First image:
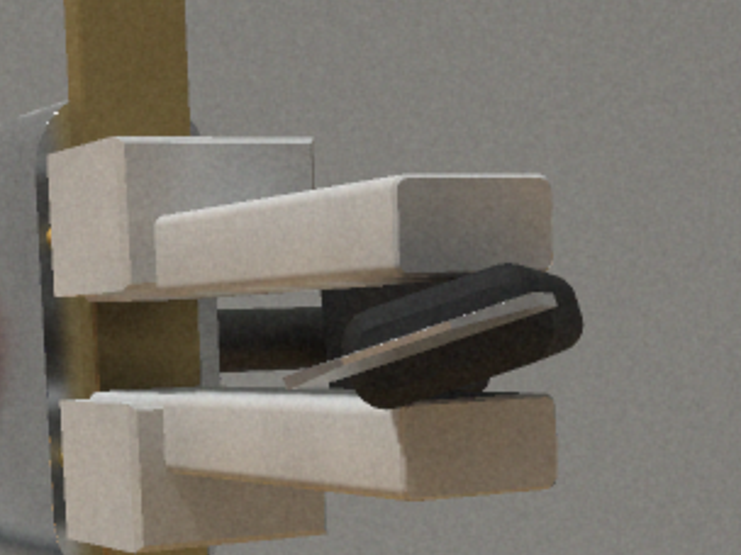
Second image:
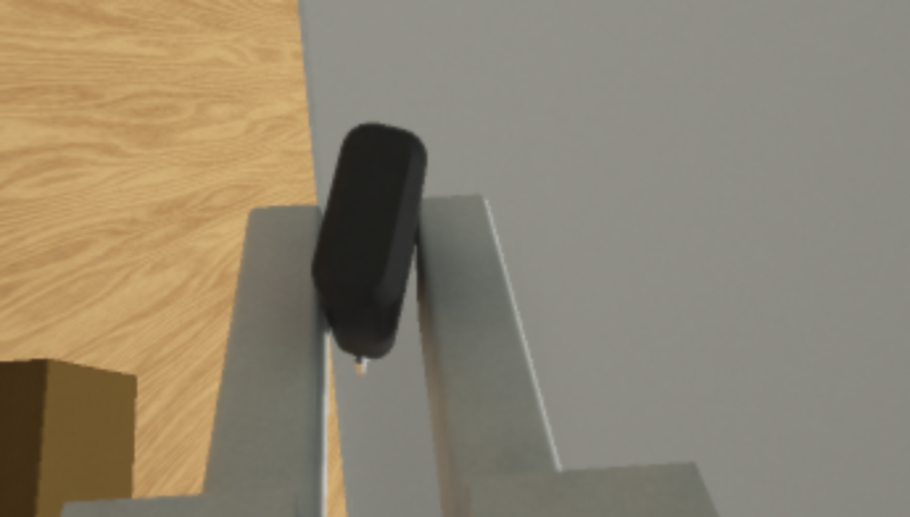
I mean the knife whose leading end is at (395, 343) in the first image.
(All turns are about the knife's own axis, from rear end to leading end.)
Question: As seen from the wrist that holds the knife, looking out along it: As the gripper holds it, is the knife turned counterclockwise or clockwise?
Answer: clockwise
